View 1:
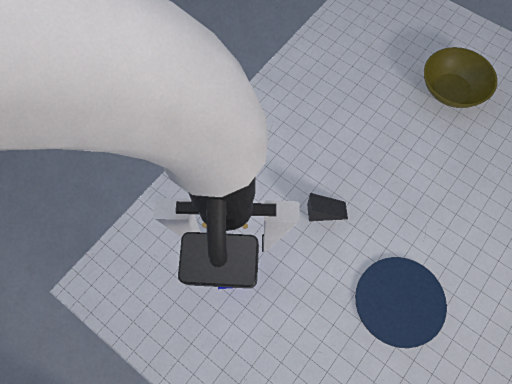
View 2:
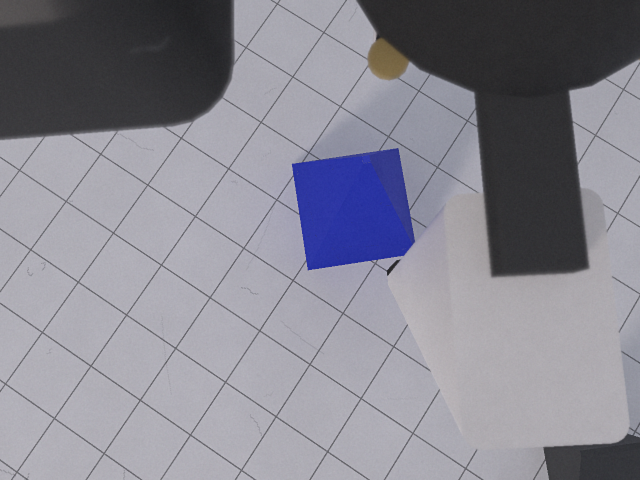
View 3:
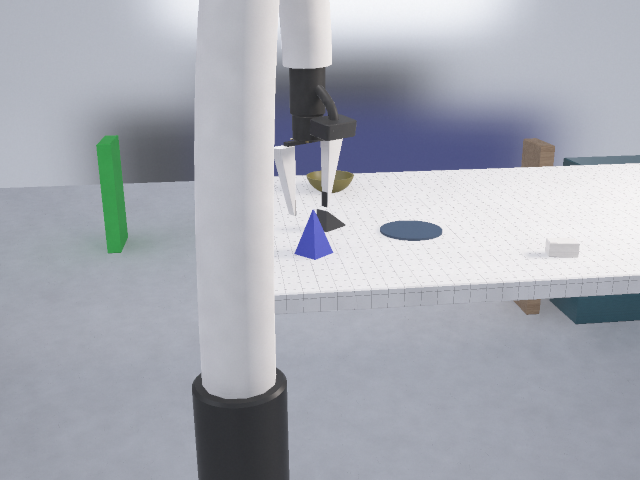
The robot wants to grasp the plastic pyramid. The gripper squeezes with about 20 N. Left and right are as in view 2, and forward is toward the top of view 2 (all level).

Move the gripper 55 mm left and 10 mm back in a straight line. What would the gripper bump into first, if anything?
Nothing
